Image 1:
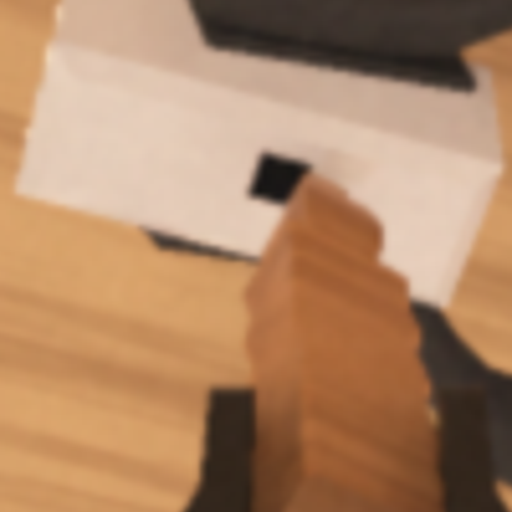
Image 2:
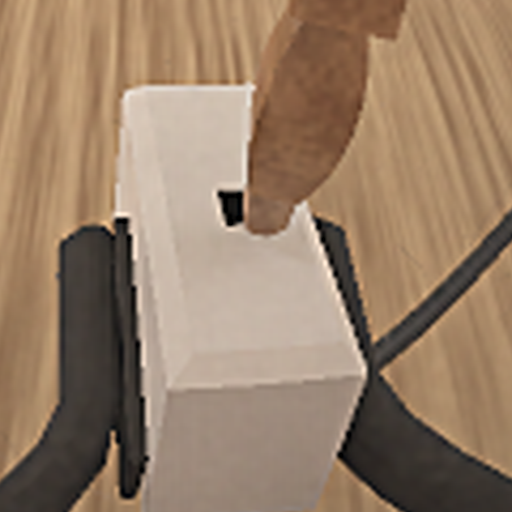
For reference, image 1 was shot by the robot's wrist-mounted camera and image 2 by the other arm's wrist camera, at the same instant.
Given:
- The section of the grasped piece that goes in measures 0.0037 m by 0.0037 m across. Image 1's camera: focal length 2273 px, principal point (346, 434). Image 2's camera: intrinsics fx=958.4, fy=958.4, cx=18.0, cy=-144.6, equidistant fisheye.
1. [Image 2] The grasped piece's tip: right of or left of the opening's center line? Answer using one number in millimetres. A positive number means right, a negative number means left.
+1.2
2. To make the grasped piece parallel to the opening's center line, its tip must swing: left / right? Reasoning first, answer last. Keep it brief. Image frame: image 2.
Tip at (258, 227)
20 mm back along its center line: (332, 15)
If it were straight, that would be at (294, 15)
The difference has a component of 38.4 px right
At about 13.78 px/mm, that's 38.4 / 13.78 = 2.8 mm
Its back end leans asin(2.8 / 20) = 8° that way, so its tip points left
=> Right
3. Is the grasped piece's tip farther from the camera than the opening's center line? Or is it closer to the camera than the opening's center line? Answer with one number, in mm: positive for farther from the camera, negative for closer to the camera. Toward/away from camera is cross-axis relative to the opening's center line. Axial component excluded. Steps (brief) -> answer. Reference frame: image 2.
Image 2: tip at (258, 227), opening at (248, 206)
Image 1: tip at (316, 190), opening at (279, 180)
Let g be the gap along the axis, d the offset away from image 2's camera, and s the offset to the right in image 2
s ≈ 1.2 mm
In image 2 it looks -1.7 mm out along the axis: 0.77 g + 0.63 d - 0.01 s = -1.7
In image 1 it looks 0.7 mm out along the axis: 0.48 g - 0.48 d - 0.74 s = 0.7
Solving: g = 0.3 mm, d = -3.0 mm
=> -3.0
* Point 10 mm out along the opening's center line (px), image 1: (278, 240)
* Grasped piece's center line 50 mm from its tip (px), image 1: (344, 461)
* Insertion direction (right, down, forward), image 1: [-0.01, -0.57, 0.82]
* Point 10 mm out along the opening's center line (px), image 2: (264, 109)
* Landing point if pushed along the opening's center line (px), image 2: (257, 230)
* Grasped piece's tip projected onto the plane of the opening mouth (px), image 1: (316, 188)
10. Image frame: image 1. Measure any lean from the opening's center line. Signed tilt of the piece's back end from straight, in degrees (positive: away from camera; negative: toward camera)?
-8°
